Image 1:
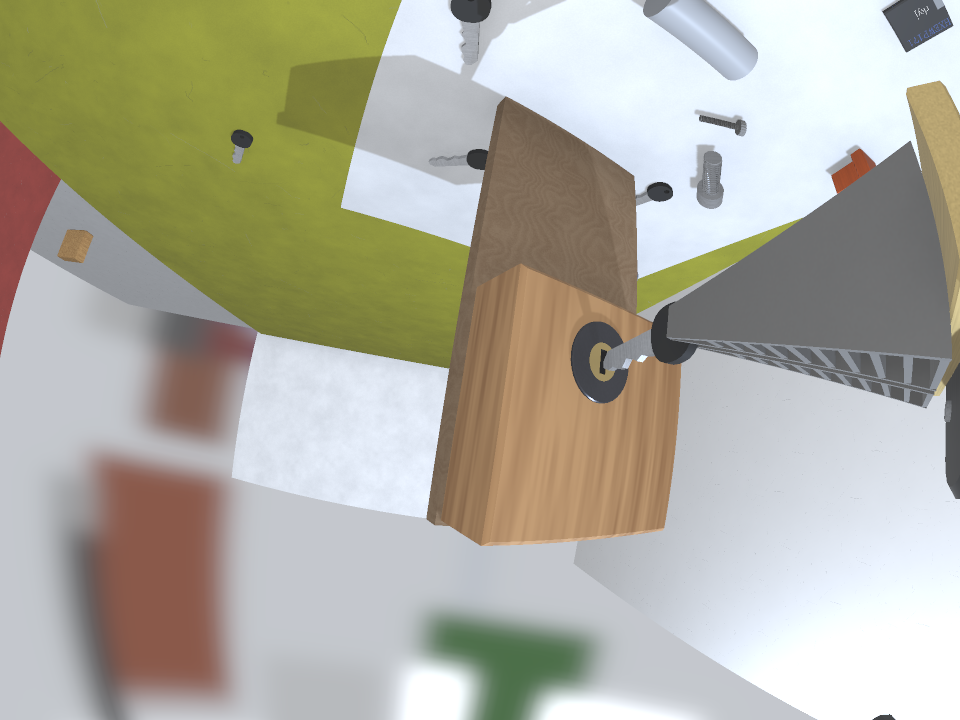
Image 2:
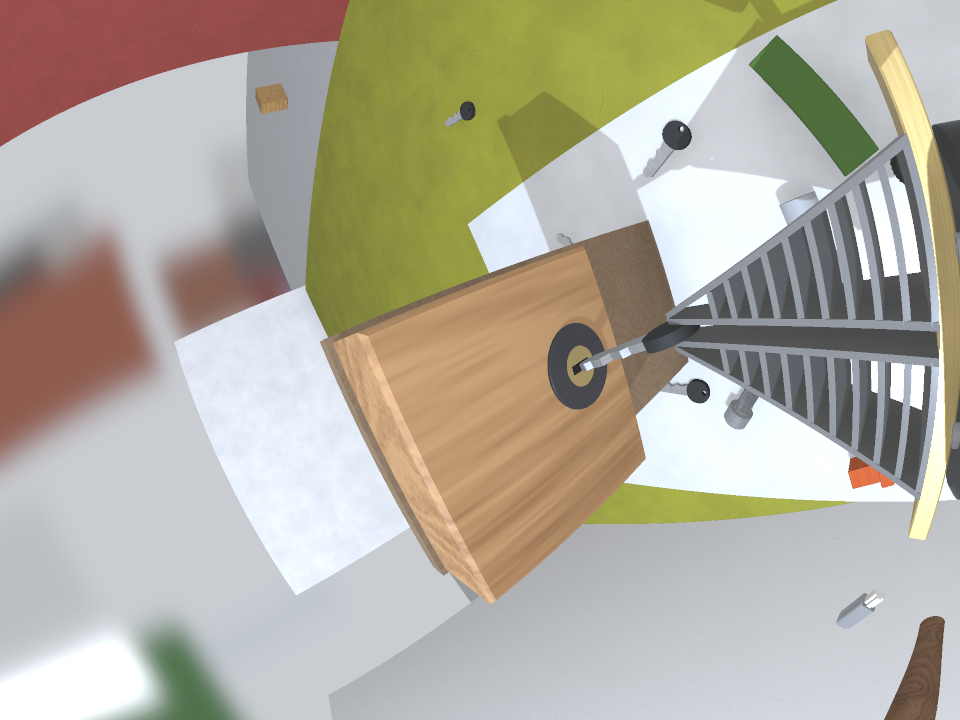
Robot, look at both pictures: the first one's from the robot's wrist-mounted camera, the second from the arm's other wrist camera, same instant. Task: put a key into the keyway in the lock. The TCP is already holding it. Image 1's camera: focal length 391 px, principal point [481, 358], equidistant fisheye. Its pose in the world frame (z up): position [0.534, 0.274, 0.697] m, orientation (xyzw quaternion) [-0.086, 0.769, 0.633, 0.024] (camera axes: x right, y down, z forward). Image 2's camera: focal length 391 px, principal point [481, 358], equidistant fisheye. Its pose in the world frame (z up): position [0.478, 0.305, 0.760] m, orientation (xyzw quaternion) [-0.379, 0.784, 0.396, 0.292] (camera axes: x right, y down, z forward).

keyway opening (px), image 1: [603, 361]
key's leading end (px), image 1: [606, 365]
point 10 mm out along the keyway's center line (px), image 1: [622, 359]
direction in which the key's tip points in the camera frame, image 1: [-0.30, 0.27, 0.91]
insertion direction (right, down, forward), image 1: [-0.48, 0.11, 0.87]
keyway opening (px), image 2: [581, 366]
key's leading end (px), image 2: [582, 366]
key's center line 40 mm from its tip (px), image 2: [680, 328]
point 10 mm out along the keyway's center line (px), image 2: [602, 365]
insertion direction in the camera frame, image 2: [-0.55, 0.04, 0.84]
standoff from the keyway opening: 2 mm
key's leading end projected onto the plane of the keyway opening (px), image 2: [577, 366]
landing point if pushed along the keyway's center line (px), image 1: [601, 365]
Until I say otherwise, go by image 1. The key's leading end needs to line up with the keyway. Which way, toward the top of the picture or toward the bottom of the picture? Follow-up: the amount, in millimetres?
up, 1 mm
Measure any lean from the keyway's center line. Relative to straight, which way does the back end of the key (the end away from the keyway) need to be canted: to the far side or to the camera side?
Far side
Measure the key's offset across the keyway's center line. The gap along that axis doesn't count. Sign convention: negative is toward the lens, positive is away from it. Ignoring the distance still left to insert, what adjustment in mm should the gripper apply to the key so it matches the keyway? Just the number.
1
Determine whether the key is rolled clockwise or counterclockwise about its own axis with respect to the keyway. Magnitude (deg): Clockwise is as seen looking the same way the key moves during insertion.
counterclockwise, 1.9°
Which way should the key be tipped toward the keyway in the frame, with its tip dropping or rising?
rising
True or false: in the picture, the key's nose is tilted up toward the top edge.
False
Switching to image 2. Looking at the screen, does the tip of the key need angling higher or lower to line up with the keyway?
Higher
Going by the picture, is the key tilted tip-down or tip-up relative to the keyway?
tip-down
